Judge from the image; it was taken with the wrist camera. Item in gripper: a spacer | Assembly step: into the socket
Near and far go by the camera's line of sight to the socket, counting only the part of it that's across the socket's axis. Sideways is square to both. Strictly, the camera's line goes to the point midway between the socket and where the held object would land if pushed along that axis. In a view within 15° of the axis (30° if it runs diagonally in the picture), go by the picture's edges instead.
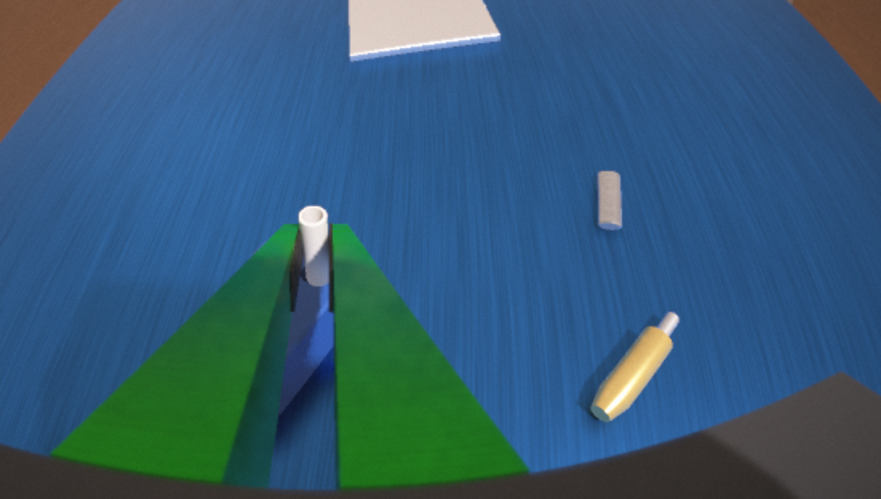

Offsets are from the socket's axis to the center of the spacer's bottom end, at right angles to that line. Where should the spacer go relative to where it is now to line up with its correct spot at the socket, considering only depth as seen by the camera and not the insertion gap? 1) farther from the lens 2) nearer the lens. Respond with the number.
1
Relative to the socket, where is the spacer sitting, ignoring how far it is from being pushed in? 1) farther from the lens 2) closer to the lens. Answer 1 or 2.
2
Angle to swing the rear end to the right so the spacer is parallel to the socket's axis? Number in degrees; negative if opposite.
-10
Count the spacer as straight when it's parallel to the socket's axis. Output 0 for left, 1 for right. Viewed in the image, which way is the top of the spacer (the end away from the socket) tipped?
1
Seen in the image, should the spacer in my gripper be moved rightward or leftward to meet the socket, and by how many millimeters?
Leftward, 2 mm
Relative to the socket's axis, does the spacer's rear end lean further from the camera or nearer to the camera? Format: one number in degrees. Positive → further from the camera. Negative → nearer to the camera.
1
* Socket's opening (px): [311, 273]
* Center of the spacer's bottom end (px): [318, 276]
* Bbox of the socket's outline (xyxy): [300, 264, 321, 282]
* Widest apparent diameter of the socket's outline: 22 px
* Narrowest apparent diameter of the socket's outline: 18 px
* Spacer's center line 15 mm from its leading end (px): [315, 241]
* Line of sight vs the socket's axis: 36°
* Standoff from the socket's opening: 18 mm
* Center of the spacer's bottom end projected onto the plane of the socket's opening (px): [331, 306]
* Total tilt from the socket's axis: 10°
